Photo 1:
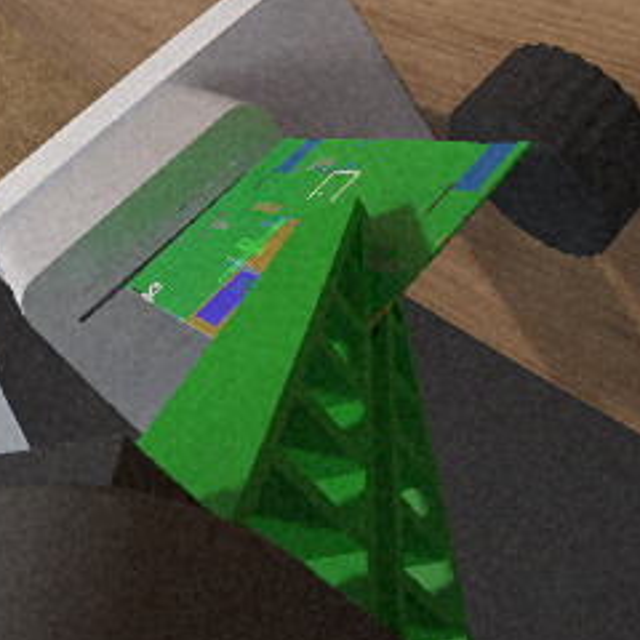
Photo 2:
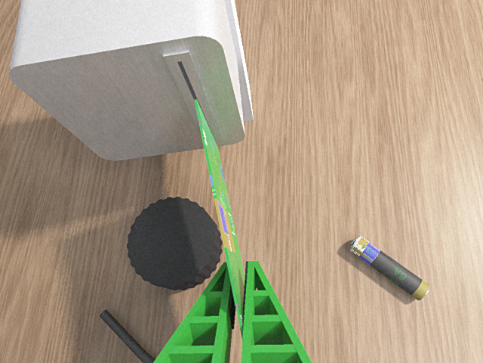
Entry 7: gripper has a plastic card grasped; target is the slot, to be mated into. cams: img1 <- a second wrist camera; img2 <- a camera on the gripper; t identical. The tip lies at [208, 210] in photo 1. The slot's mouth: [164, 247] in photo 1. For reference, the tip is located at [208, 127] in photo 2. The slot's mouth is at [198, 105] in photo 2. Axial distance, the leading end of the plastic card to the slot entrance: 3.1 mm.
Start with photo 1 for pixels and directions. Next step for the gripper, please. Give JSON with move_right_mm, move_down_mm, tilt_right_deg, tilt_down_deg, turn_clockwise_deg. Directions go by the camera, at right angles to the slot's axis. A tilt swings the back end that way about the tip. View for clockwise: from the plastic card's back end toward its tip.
{"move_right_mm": -10.4, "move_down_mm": 8.8, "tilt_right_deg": -2, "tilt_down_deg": 9, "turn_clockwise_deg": -1}
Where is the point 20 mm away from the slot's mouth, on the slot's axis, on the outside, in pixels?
[194, 273]
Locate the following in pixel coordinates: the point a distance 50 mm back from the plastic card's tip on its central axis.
[312, 235]
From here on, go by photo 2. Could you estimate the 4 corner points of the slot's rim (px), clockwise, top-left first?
[177, 63], [182, 62], [212, 135], [209, 135]
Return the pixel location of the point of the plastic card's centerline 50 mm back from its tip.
[231, 240]
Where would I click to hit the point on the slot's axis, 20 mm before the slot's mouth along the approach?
[200, 149]
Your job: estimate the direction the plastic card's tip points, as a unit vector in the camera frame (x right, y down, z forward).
[-0.21, -0.94, 0.26]
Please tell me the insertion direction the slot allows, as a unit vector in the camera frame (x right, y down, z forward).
[-0.09, -0.93, 0.36]
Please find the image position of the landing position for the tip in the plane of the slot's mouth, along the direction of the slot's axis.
[207, 121]
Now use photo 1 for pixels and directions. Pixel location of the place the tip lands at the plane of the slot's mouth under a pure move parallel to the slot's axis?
[203, 207]
